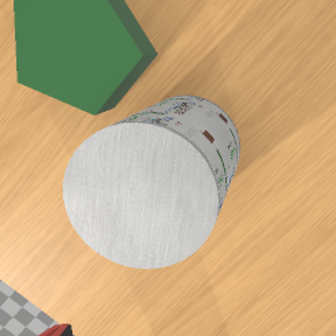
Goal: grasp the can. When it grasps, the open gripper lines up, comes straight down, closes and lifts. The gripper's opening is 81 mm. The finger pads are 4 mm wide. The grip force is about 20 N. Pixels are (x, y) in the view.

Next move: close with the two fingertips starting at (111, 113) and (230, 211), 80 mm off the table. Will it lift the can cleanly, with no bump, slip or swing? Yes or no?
Yes
